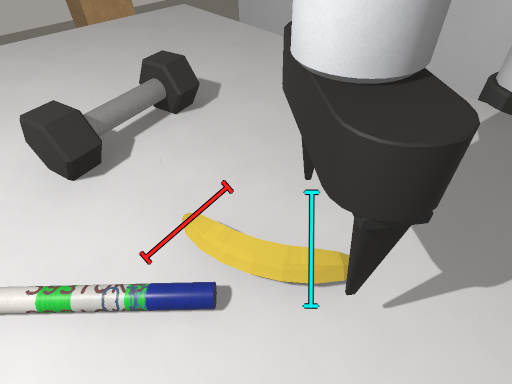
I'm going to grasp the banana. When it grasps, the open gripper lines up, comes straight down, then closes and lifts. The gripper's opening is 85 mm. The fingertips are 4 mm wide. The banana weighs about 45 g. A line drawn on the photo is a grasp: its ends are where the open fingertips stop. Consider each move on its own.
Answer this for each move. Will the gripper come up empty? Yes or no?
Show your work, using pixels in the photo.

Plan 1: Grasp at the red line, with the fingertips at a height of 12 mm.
Open fingertips: [145, 257] and [227, 186]
Way in: clear.
The fingers overlap it by 3 mm from their tips.
They meet a corner or a slope.
That's too steep for friction to hold.
Answer: Yes

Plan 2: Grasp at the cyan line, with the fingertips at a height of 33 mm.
Open fingertips: [310, 305] and [311, 192]
Way in: clear.
Between the pads: nothing. They close 11 mm short of it.
Answer: Yes
